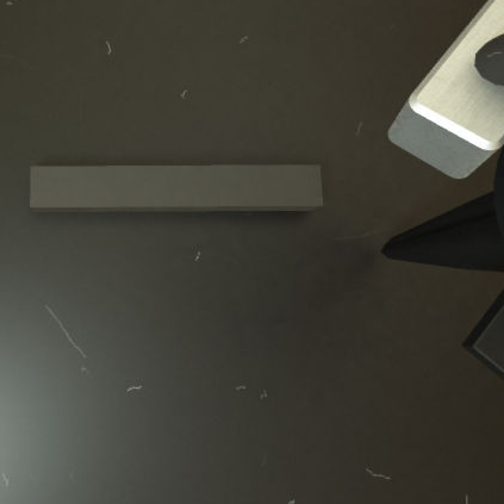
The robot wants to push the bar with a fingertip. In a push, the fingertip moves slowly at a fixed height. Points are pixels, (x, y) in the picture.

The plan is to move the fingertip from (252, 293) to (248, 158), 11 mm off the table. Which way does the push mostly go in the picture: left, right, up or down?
up

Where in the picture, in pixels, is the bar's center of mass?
(173, 188)

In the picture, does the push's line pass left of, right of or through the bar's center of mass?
Right of it

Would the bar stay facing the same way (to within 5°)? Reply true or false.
false
